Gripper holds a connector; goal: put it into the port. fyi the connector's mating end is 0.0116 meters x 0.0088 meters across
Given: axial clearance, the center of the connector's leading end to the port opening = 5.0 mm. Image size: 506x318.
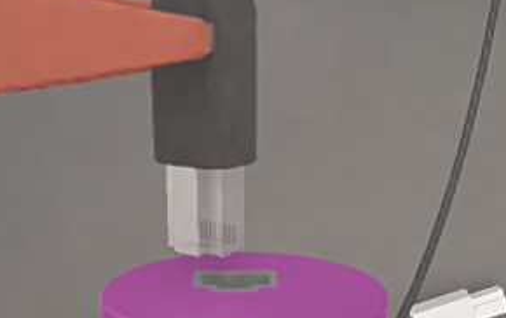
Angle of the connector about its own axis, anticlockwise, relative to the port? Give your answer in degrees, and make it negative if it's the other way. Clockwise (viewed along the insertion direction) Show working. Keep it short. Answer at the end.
Across its tip, its midline runs from [180, 243] to [233, 253]
Matched to the port, that would run from [173, 248] to [239, 248]
So it's rolled about 35° clockwise
Answer: -35
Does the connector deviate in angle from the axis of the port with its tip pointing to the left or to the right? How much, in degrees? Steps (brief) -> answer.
Tip at [206, 248]
30 mm back along its center line: [203, 70]
If it were straight, that would be at [203, 70]
The difference has a component of 0.0 px to the left
At about 6.12 px/mm, that's 0.0 / 6.12 = 0.0 mm
Its back end leans asin(0.0 / 30) = 0° that way
Answer: 0°
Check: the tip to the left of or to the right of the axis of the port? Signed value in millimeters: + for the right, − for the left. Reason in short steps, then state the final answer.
Tip at [206, 248], port at [234, 278]
Gap along the axis ≈ 5.0 mm
Pushed straight in, it lands at [206, 276]
Its miss has a component of 28.1 px to the left
Scale that way ≈ 5.72 px/mm
Offset = 28.1 / 5.72 = 4.9 mm
Answer: -4.9
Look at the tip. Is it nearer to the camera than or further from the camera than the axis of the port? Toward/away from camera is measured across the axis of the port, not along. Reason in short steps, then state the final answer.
Tip at [206, 248], port at [234, 278]
Gap along the axis ≈ 5.0 mm
Pushed straight in, it lands at [206, 276]
Its miss has a component of 3.0 px further from the camera
Scale that way ≈ 1.63 px/mm
Offset = 3.0 / 1.63 = 1.8 mm
Answer: further
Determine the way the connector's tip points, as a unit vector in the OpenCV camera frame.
[0.00, 0.96, 0.29]
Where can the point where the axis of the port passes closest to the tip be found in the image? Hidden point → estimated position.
[234, 251]
